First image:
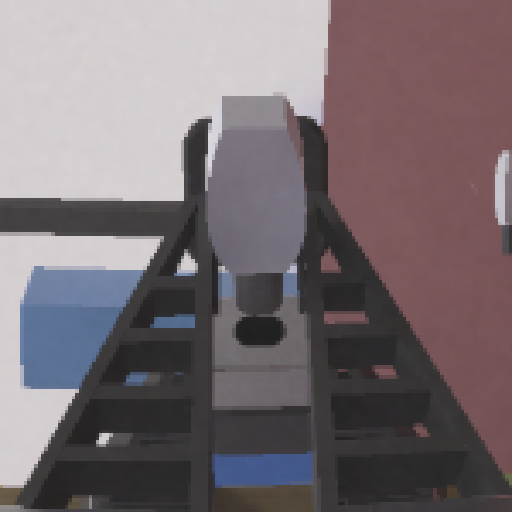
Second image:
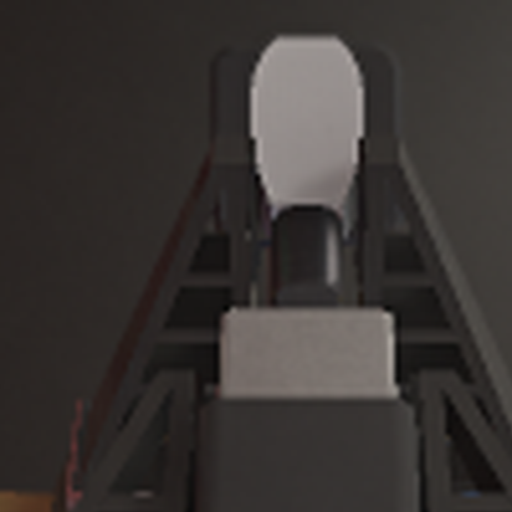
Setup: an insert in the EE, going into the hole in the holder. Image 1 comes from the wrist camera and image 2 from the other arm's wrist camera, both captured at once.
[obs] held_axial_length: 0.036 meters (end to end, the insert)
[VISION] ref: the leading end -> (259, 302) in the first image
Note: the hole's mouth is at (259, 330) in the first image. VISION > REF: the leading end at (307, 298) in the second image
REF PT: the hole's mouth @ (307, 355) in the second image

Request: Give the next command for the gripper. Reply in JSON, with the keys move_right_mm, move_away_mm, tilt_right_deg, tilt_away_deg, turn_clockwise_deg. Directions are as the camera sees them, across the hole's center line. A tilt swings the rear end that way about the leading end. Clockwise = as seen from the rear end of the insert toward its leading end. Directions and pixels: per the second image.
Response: {"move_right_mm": 0.0, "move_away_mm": 0.0, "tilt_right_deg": 0, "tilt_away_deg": 0, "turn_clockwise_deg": 0}
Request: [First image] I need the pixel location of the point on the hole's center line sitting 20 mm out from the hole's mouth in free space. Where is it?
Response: (257, 243)
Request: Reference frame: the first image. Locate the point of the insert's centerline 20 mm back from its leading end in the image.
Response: (256, 207)
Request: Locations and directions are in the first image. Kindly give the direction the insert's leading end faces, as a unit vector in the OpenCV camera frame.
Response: [0.03, 0.64, 0.77]
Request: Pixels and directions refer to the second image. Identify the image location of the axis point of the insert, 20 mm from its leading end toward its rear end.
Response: (307, 155)
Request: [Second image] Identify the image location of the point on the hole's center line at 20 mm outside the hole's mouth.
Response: (307, 202)
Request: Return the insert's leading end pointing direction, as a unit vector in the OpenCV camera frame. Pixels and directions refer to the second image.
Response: [0.00, 0.77, -0.64]
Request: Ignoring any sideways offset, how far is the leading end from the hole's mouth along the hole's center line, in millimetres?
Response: 7 mm
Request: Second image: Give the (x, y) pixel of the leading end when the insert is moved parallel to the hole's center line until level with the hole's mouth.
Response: (307, 355)
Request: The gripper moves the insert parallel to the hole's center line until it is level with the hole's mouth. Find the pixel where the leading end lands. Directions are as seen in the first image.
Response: (259, 330)
